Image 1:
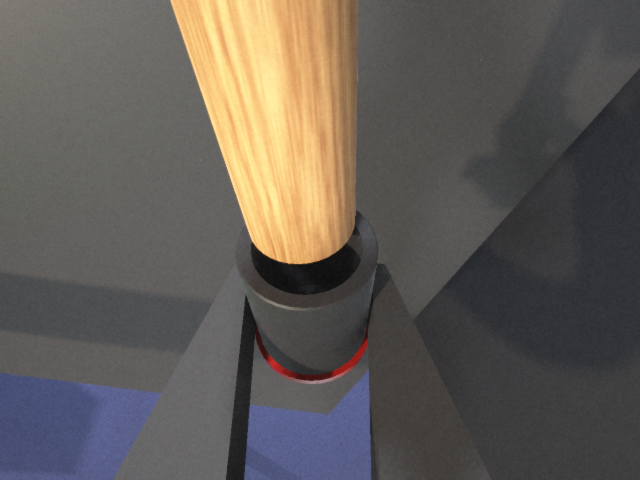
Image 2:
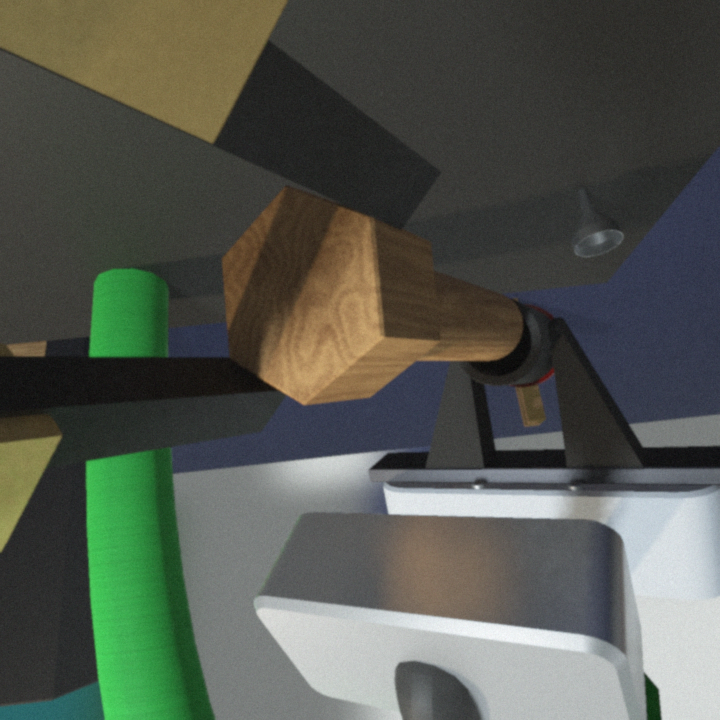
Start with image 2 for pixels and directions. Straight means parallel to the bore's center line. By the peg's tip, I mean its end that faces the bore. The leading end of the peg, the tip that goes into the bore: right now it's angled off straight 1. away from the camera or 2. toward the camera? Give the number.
2
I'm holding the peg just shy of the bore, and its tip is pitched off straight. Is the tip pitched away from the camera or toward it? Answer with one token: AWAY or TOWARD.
TOWARD
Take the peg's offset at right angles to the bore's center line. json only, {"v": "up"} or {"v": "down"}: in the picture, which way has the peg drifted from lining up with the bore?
{"v": "up"}
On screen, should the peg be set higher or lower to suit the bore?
lower
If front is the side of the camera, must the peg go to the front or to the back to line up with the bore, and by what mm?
To the front, 2.7 mm.
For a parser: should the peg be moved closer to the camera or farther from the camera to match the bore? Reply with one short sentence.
It should be moved closer to the camera.
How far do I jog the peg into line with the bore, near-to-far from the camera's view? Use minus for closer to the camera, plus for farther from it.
-2.7 mm
